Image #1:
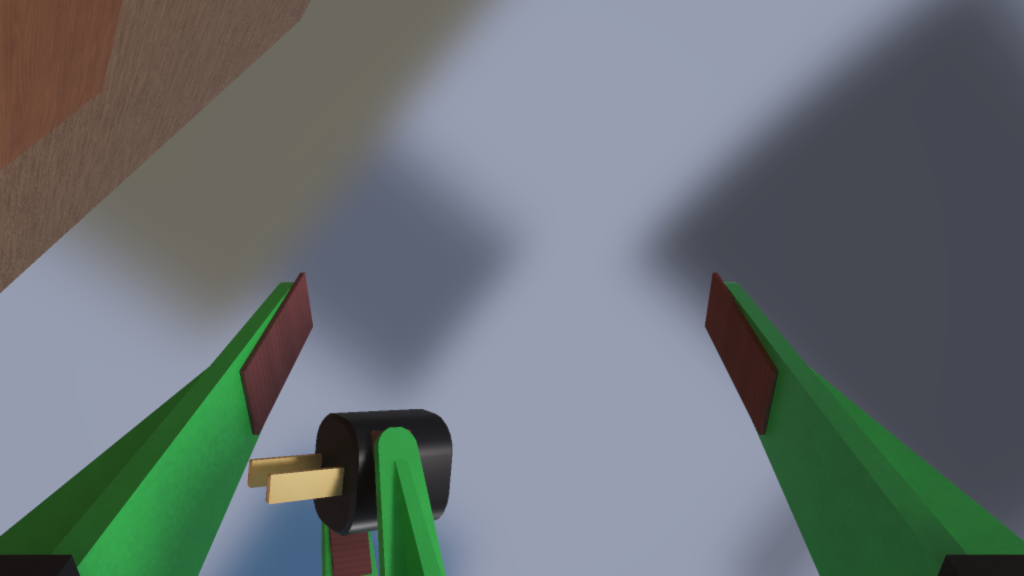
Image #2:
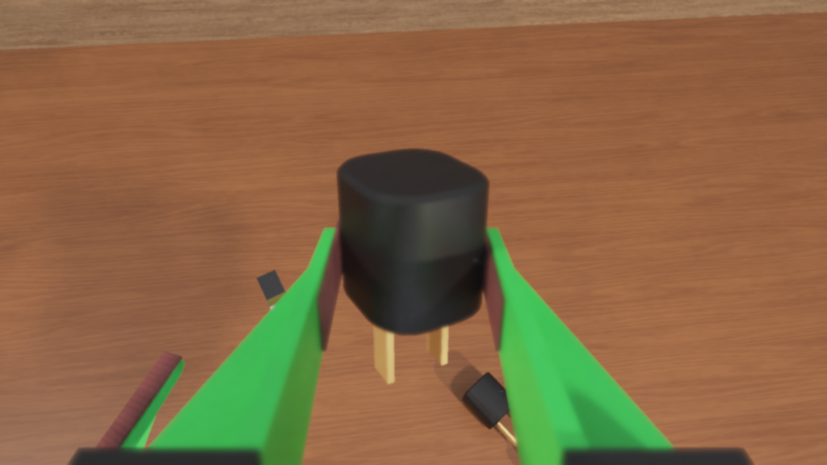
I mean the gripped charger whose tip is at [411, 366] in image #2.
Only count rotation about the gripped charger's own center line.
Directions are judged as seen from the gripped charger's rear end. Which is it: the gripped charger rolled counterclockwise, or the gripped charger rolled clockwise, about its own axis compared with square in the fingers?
counterclockwise
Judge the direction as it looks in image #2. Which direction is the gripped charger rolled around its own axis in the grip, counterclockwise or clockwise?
counterclockwise
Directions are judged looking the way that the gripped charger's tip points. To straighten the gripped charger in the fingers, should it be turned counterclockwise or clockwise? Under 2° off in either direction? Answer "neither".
clockwise
